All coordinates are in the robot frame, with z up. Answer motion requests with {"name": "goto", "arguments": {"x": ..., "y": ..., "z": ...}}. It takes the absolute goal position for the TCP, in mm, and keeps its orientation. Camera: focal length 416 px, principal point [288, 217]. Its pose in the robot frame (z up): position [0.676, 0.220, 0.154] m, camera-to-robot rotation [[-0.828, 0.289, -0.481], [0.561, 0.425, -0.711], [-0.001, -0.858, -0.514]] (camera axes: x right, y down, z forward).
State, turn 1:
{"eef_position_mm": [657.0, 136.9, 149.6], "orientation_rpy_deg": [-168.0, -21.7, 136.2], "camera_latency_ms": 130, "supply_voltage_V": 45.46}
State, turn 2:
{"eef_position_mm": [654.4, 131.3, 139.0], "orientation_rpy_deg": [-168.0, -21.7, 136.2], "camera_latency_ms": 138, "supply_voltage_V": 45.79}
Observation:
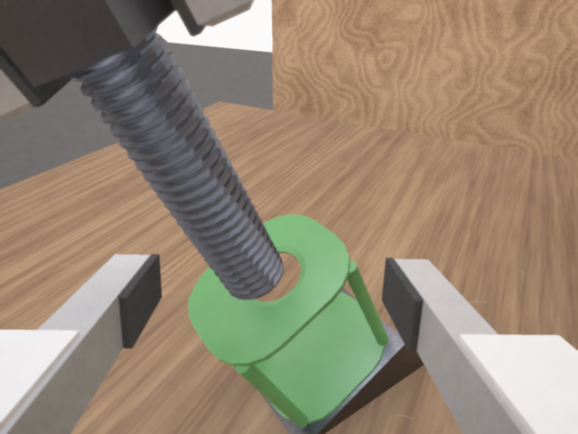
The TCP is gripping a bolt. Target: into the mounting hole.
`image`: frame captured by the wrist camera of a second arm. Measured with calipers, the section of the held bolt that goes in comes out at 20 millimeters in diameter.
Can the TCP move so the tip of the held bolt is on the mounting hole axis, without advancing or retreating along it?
{"name": "goto", "arguments": {"x": 649.9, "y": 126.9, "z": 141.2}}

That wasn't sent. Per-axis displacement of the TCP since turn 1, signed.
[-2.6, -5.6, -10.6]
